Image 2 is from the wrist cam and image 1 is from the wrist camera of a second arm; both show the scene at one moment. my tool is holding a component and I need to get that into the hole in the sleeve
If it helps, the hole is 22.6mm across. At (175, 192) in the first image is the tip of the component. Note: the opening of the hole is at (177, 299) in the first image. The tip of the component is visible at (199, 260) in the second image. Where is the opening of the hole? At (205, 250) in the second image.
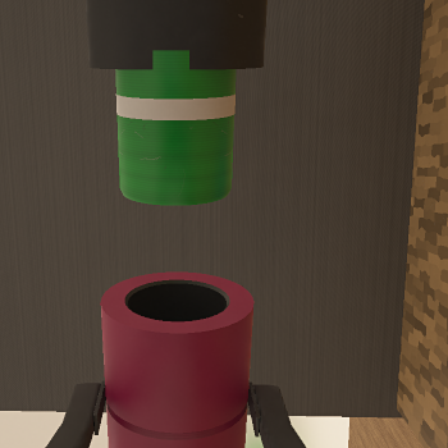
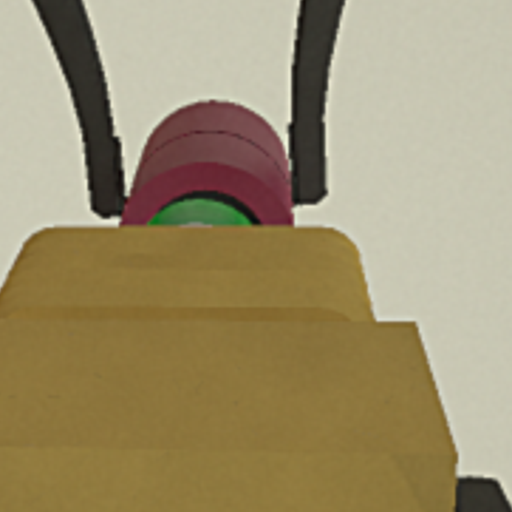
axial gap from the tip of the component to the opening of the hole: 26.3 mm
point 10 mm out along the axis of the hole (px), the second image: (203, 267)
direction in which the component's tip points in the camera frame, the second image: [0.10, -0.35, 0.93]
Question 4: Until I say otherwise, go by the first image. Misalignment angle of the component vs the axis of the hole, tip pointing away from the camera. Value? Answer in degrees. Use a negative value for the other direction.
0
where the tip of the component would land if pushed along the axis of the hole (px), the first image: (175, 311)
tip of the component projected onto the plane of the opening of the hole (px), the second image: (204, 216)
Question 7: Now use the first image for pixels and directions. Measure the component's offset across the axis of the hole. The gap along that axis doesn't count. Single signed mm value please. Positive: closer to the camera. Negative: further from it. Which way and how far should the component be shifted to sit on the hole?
-6.7
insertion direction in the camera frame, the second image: [0.10, -0.35, 0.93]
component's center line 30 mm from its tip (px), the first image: (175, 26)
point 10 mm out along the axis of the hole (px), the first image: (177, 257)
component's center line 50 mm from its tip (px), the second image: (186, 375)
